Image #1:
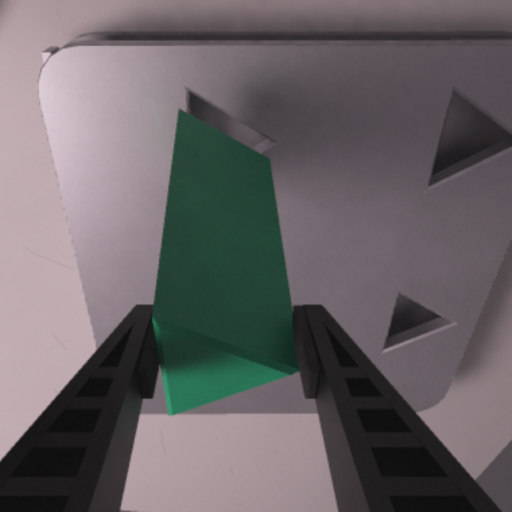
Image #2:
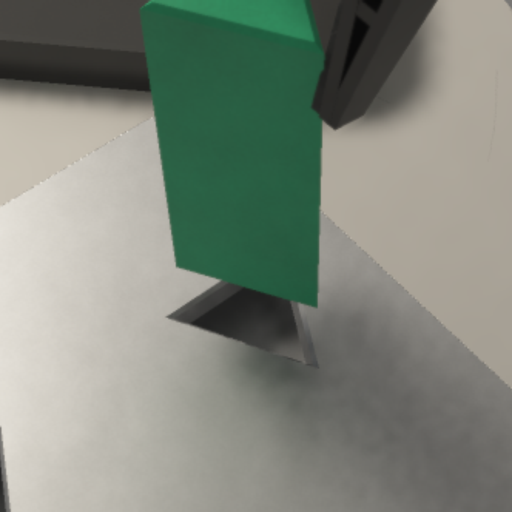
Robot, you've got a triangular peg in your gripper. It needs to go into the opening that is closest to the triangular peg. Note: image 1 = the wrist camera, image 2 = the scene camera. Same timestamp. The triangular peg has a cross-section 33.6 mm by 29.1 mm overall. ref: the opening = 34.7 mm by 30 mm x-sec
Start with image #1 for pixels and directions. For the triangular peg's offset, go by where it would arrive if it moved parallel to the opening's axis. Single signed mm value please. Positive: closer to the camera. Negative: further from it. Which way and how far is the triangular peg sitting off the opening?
1.1
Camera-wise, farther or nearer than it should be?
Nearer
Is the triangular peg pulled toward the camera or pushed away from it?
pulled
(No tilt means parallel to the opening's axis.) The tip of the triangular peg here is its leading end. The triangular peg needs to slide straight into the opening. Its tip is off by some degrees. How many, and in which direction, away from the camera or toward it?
8 degrees, toward the camera.
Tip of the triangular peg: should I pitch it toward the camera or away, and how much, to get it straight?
Away, 8°
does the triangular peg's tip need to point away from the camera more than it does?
yes
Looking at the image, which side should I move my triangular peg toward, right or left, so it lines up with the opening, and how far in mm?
Right, 2.2 mm
